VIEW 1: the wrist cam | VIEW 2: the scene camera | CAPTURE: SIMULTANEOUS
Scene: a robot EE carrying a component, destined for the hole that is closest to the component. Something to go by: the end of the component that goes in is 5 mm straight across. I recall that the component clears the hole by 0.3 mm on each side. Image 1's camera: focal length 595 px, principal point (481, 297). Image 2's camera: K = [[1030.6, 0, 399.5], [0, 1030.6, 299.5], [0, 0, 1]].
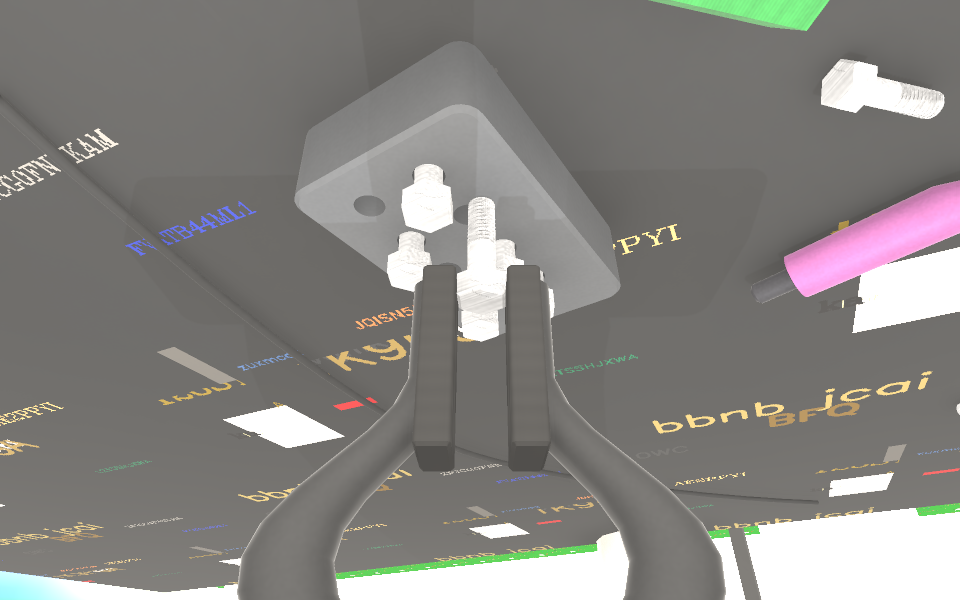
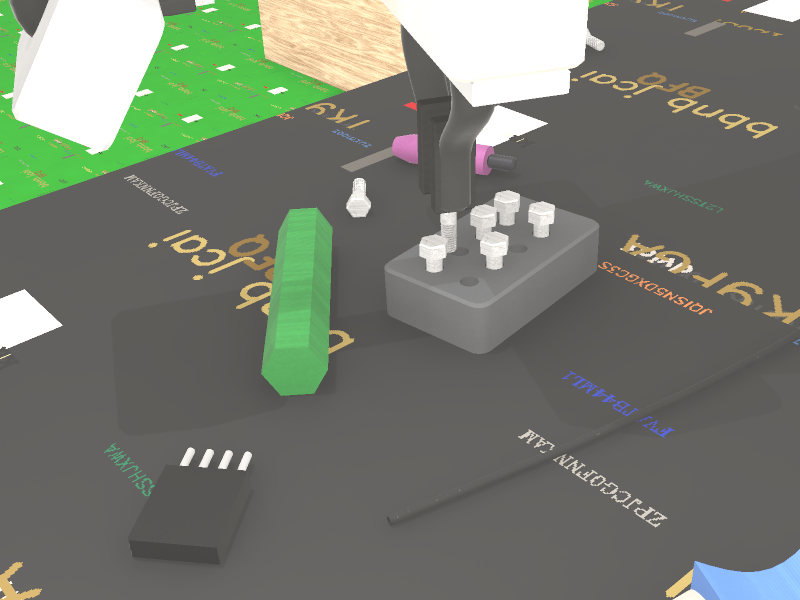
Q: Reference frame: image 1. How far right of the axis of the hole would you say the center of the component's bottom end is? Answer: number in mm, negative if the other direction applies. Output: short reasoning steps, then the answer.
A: Tip at (481, 205), hole at (468, 215)
Gap along the axis ≈ 0.2 mm
Pushed straight in, it lands at (481, 204)
Its miss has a component of 13.3 px right
Scale that way ≈ 5.47 px/mm
Offset = 13.3 / 5.47 = 2.4 mm
Answer: +2.4
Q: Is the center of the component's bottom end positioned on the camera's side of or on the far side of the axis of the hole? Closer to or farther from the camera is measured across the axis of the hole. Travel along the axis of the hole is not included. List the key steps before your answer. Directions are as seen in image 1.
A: Image 1: tip at (481, 205), hole at (468, 215)
Image 2: tip at (448, 248), hole at (459, 251)
Let g be the gap along the axis, d the offset away from image 1's camera, and s the offset to the right in image 1
s ≈ 2.4 mm
In image 1 it looks -1.7 mm out along the axis: 0.75 g + 0.66 d - 0.01 s = -1.7
In image 2 it looks -3.4 mm across the axis (right is positive): 0.95 d - 0.31 s = -3.4
Solving: g = 0.2 mm, d = -2.8 mm
Answer: Camera's side
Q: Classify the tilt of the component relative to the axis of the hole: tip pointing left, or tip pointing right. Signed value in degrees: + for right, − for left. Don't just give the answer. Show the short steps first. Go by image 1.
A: Tip at (481, 205)
20 mm back along its center line: (481, 298)
If it were straight, that would be at (484, 297)
The difference has a component of 3.3 px left
At about 6.15 px/mm, that's 3.3 / 6.15 = 0.5 mm
Its tail end leans asin(0.5 / 20) = 1° that way, so its tip points right
Answer: +1
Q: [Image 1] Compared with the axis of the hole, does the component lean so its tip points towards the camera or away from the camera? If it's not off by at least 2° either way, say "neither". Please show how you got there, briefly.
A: If it were straight, the component would be seen about 48° from end-on
It's seen about 49° from end-on
Its tail end leans 49 - 48 = 1° away from the camera, so its tip points towards the camera
Answer: neither
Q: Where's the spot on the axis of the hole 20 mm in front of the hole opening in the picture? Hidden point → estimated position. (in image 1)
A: (470, 306)
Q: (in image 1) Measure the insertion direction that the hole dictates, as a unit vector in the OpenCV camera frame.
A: [-0.03, -0.84, 0.55]
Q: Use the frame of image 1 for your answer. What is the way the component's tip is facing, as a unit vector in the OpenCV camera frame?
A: [0.00, -0.84, 0.54]
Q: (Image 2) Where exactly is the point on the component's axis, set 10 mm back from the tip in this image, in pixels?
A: (448, 220)
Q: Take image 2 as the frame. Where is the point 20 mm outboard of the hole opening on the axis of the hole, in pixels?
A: (458, 193)
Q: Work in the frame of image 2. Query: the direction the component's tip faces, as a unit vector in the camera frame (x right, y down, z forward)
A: [0.03, 0.83, 0.55]
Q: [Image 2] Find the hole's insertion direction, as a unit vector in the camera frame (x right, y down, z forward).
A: [0.05, 0.84, 0.53]
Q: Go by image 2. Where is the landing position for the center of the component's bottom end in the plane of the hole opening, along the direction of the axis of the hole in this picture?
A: (448, 249)
